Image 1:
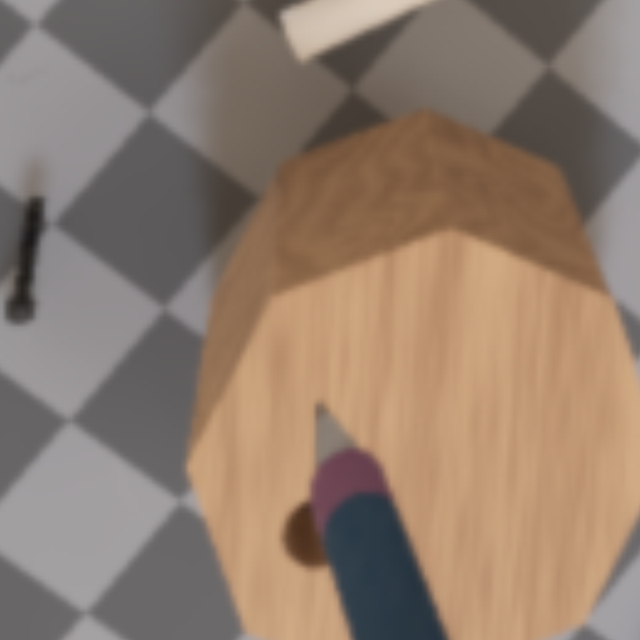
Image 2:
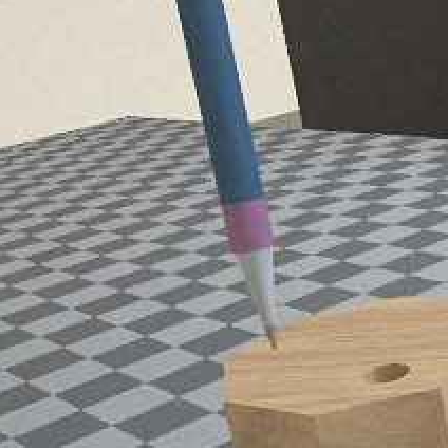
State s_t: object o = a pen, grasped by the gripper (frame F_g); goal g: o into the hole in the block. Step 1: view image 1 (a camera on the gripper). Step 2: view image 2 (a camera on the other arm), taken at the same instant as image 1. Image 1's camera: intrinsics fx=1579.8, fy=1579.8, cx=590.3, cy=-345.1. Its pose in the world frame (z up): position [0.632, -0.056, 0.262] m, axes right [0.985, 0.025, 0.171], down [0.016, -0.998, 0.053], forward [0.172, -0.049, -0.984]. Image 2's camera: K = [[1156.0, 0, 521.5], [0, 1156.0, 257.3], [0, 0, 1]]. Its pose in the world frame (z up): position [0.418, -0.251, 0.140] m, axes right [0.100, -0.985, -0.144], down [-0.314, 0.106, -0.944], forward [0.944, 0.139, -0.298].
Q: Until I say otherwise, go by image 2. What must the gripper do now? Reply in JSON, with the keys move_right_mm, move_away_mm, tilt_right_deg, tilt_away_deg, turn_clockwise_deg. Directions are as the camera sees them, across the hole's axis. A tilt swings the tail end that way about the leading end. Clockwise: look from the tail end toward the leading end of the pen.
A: {"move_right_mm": 21.2, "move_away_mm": -7.1, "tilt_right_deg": 0, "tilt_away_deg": -9, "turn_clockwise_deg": 0}
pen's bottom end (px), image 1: (319, 404)
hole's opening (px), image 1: (318, 533)
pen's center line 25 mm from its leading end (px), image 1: (352, 502)
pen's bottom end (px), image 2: (275, 348)
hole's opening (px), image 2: (385, 373)
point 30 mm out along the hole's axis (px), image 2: (359, 236)
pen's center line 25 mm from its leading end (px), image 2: (249, 231)
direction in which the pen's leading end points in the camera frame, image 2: [0.18, 0.97, 0.15]
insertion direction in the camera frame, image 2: [0.14, 0.94, 0.30]
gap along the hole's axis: 8 mm
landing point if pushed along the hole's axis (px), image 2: (283, 383)
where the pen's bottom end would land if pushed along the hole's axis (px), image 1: (319, 373)
